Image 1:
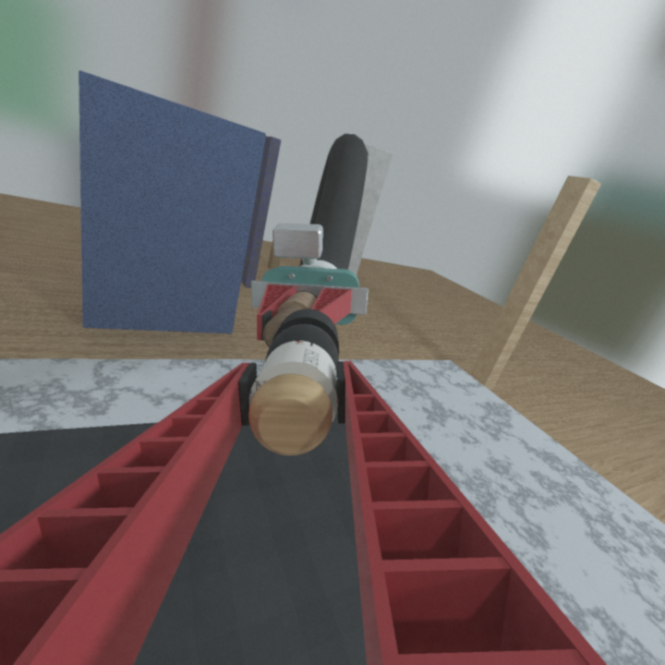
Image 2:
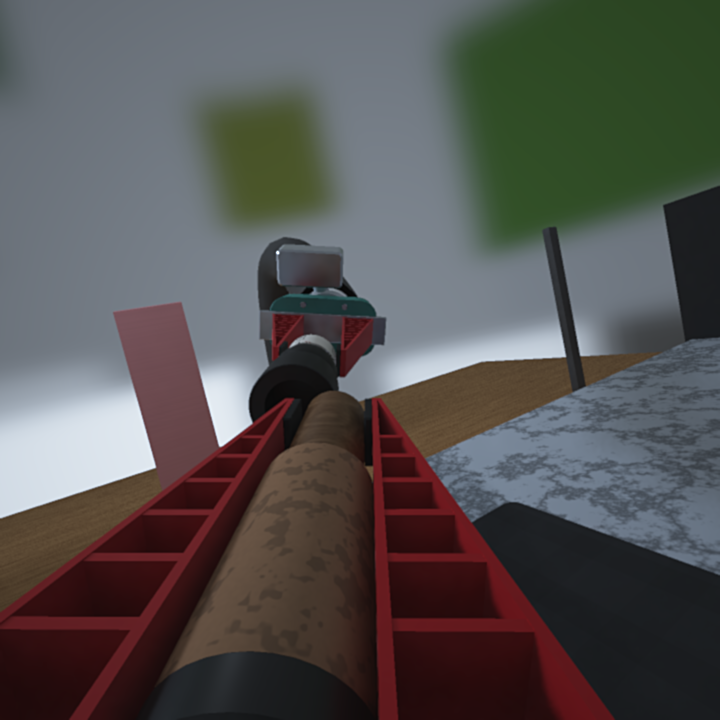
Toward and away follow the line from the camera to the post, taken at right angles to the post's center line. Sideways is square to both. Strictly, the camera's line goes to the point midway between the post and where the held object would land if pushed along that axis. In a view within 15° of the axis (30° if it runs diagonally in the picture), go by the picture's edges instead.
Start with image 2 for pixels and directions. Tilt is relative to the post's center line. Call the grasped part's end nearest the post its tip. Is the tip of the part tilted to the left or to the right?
The tip is tilted to the right.
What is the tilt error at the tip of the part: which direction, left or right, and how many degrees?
Right, 3°
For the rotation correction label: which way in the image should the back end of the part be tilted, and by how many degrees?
Right, 3°
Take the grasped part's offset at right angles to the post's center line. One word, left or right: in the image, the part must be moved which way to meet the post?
right
